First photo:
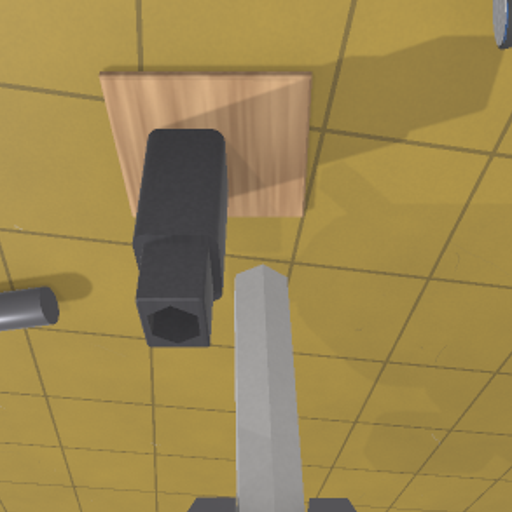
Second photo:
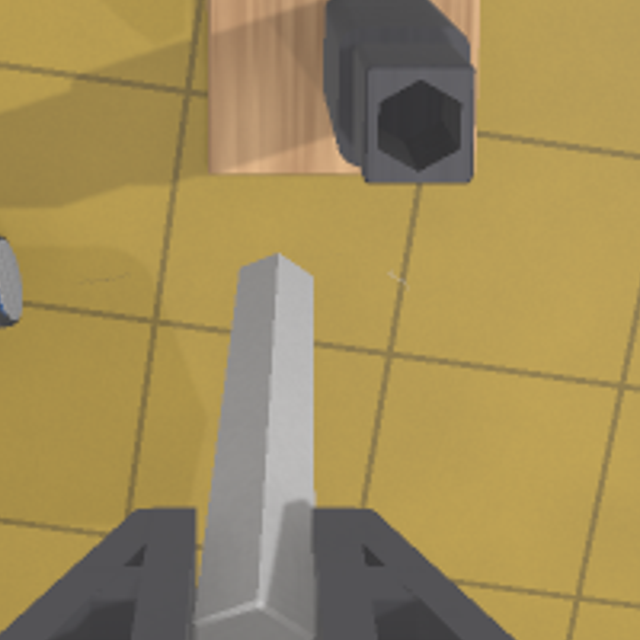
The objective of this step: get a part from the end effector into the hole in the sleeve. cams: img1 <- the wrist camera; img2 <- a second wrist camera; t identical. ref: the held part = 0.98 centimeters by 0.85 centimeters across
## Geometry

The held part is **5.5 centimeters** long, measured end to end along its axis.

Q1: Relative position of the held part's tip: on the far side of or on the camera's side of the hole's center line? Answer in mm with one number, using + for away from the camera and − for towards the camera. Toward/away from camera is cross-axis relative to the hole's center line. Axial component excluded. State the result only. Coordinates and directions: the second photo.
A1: 13.0
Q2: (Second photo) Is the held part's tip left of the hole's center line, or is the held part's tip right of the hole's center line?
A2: left
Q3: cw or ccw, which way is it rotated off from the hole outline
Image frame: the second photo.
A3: cw
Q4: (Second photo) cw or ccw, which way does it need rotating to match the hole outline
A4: ccw
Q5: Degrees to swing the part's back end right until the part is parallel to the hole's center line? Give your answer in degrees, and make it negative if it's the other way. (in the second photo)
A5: 4
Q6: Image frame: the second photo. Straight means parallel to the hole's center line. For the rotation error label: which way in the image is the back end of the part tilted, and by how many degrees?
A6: Left, 4°
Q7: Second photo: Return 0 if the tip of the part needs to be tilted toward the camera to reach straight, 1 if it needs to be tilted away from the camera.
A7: 1
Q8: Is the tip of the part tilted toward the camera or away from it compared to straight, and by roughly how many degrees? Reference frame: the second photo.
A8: Toward the camera, 4°
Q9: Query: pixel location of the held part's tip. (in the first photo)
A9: x=260, y=286
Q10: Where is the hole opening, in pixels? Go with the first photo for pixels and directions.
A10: x=174, y=325
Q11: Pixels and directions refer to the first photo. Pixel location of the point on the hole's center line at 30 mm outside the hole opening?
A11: x=161, y=459
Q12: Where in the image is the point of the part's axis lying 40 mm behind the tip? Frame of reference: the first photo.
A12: x=269, y=493
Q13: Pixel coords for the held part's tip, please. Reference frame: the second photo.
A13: x=274, y=290
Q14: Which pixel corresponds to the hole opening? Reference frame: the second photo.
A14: x=419, y=126
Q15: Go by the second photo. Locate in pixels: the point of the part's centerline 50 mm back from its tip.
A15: x=253, y=610
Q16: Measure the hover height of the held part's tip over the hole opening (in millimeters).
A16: 6.5 mm
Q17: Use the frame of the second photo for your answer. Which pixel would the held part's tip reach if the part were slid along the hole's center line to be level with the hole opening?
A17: x=273, y=269
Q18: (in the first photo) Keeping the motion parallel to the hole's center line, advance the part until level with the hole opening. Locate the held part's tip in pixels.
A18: x=260, y=257
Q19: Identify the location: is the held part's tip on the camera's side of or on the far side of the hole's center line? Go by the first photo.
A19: camera's side
